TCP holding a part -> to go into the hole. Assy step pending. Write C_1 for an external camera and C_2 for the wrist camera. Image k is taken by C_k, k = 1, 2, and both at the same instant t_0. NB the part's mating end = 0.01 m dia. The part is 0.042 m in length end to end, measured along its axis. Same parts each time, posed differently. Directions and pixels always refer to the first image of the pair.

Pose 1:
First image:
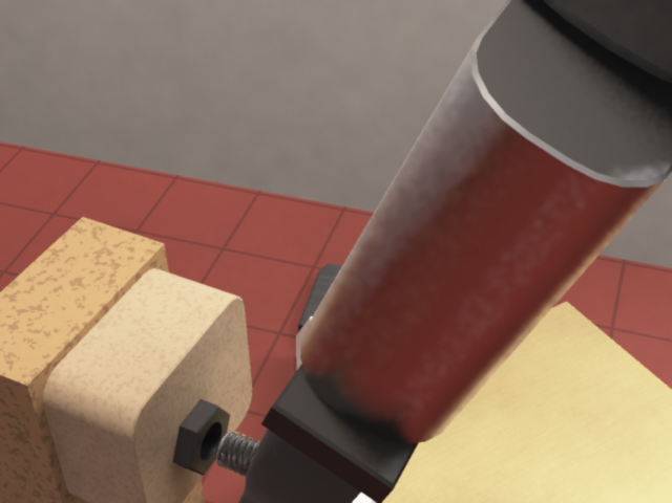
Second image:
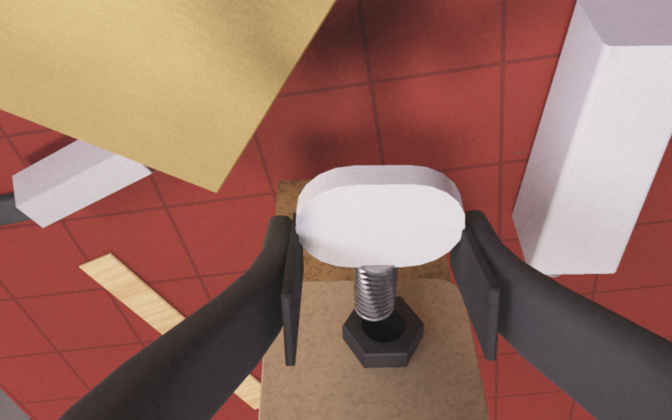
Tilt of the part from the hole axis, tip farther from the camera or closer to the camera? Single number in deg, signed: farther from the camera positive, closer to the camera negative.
0
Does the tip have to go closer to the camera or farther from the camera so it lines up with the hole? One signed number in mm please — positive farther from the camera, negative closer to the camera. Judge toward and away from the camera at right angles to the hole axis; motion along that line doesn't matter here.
-4.3
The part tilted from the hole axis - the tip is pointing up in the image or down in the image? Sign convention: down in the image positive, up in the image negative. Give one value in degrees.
-1
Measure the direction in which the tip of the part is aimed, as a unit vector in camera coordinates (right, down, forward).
[-0.89, -0.28, 0.36]
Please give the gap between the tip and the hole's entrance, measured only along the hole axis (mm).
2.5 mm

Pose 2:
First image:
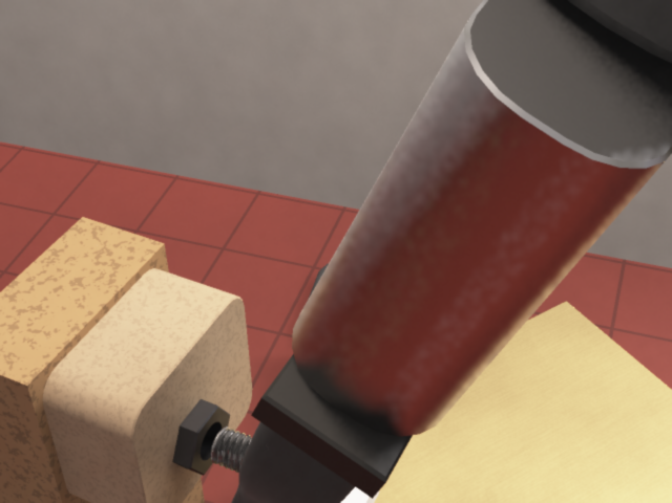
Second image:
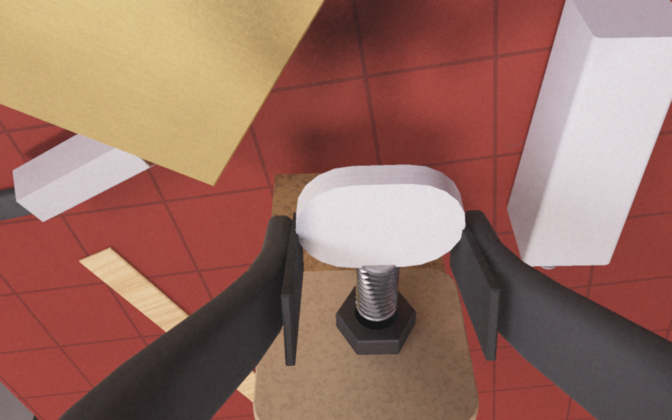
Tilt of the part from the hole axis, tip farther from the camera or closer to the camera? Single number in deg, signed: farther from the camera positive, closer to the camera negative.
0
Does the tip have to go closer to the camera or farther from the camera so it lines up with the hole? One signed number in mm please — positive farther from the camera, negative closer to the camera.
0.0
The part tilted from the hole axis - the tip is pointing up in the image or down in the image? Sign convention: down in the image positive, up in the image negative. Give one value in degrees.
0
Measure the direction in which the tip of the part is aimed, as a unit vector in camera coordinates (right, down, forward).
[-0.90, -0.28, 0.35]
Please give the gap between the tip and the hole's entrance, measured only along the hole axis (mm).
2.6 mm

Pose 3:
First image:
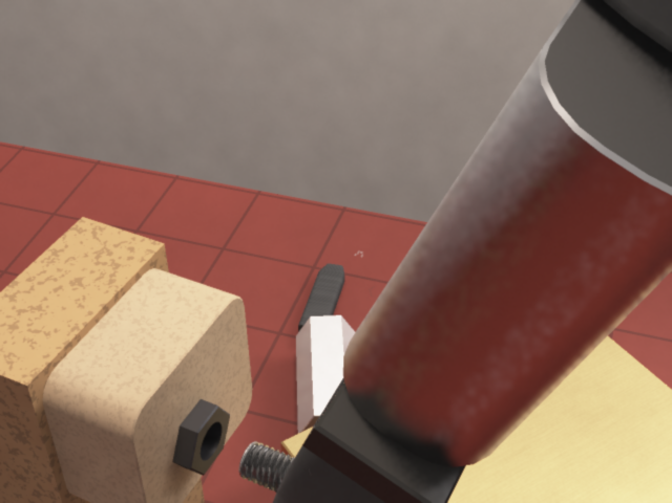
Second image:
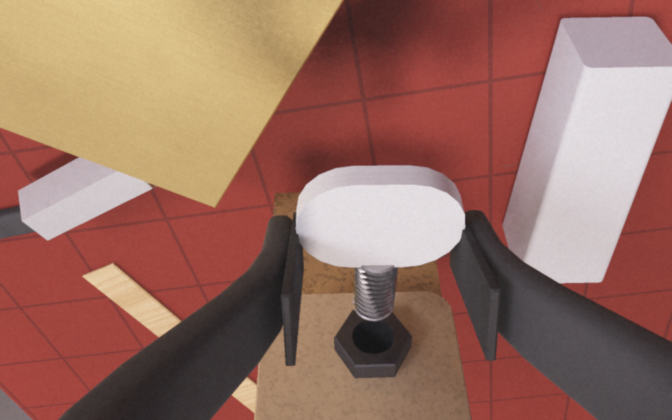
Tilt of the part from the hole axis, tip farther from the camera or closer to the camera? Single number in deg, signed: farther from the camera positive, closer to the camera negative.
+1
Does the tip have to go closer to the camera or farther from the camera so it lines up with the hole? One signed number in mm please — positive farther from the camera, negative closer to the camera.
-1.2
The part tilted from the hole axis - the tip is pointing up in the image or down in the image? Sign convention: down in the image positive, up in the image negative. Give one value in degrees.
-1
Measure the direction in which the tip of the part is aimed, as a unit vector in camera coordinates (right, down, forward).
[-0.88, -0.29, 0.37]
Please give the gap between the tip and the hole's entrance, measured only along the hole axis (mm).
10.8 mm

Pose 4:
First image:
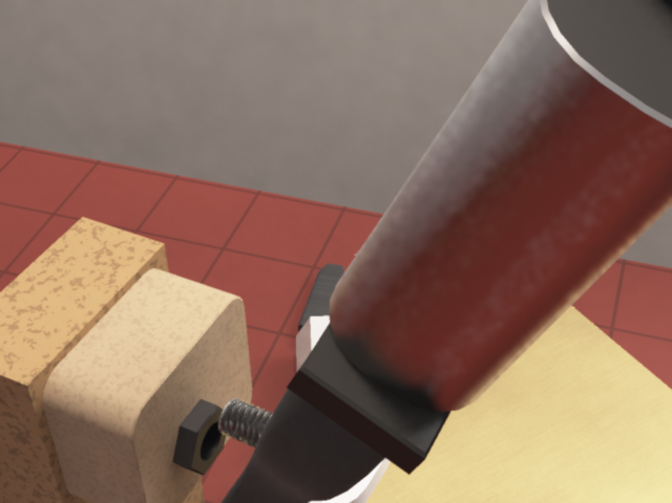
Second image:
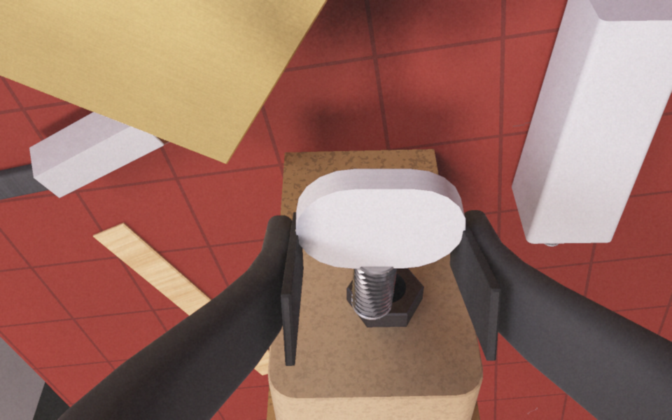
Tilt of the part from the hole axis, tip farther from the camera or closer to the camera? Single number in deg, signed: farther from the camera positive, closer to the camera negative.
+1
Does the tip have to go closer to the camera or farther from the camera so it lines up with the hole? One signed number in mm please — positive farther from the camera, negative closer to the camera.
+4.1
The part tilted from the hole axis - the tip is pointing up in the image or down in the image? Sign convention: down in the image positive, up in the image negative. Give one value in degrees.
-2
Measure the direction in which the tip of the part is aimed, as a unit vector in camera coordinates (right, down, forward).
[-0.88, -0.30, 0.37]
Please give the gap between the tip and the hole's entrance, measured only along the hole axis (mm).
3.5 mm
